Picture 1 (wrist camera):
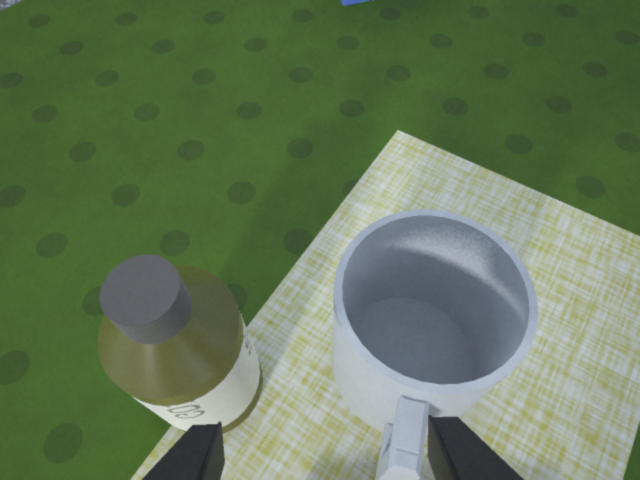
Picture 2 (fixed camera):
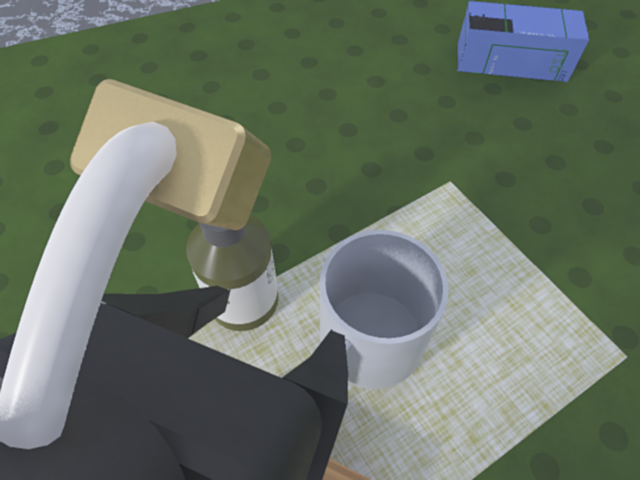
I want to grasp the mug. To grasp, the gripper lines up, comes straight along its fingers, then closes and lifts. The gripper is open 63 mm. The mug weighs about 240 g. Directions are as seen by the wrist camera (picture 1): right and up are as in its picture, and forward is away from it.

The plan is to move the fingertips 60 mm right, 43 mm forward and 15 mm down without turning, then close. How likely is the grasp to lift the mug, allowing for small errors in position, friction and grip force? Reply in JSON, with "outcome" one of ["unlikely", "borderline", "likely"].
{"outcome": "unlikely"}

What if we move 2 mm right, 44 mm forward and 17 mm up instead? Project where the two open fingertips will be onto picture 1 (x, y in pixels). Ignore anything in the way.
(249, 352) and (406, 347)

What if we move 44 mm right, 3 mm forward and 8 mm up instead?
(364, 412) and (564, 406)

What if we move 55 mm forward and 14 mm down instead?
(249, 419) and (398, 414)

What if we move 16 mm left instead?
(171, 441) and (375, 435)

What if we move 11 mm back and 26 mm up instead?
(215, 365) and (436, 358)
